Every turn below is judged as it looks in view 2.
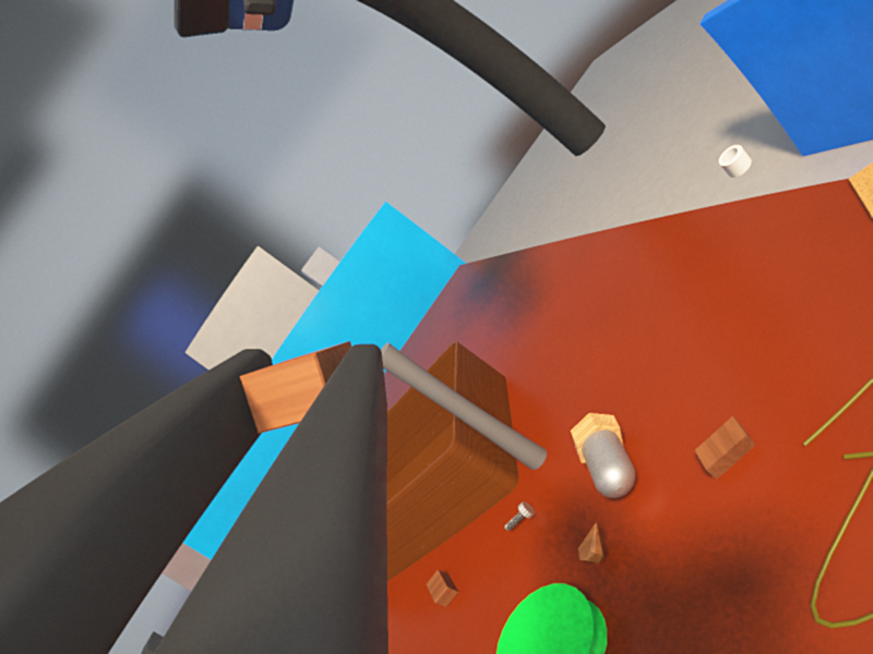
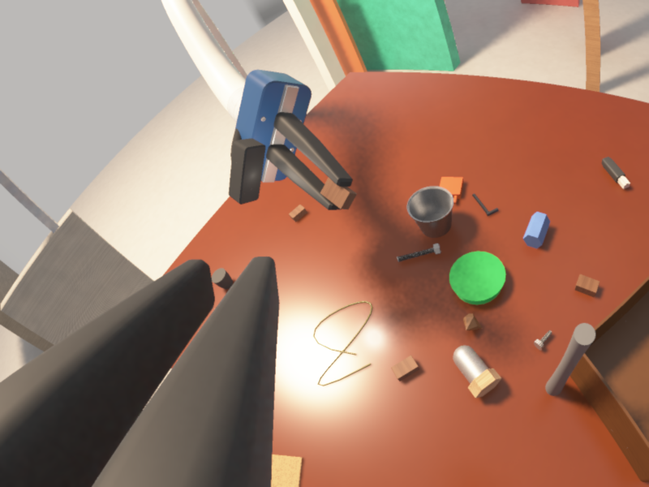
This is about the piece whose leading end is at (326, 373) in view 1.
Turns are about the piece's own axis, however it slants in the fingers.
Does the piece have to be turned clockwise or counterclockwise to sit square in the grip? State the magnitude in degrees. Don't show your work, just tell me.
14 degrees counterclockwise

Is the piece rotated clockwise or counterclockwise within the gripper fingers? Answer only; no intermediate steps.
Clockwise

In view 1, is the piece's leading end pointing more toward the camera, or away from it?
Away
